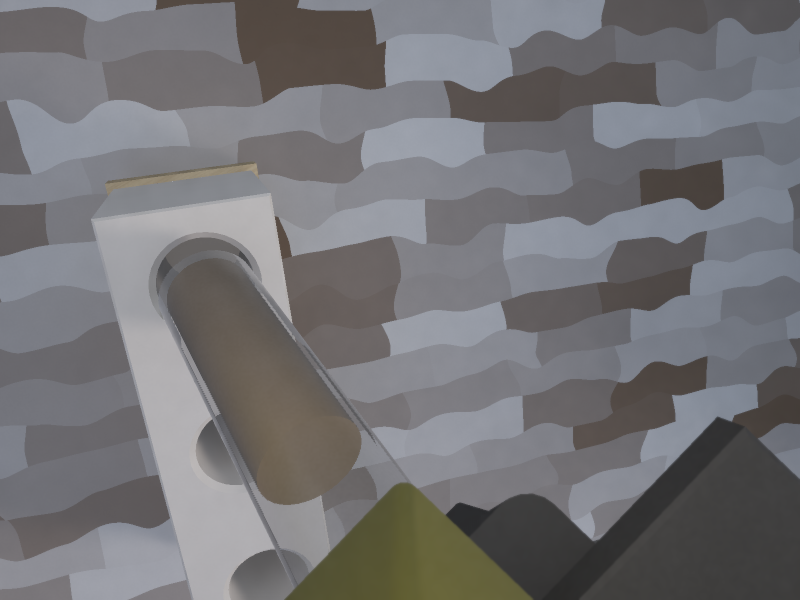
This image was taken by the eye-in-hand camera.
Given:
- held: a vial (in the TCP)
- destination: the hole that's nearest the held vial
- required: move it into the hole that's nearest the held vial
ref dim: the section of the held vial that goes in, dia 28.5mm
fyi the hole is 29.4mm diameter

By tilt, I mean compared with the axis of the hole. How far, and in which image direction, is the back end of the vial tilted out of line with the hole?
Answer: 13° to the right
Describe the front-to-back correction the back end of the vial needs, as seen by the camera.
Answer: Leaning toward the camera
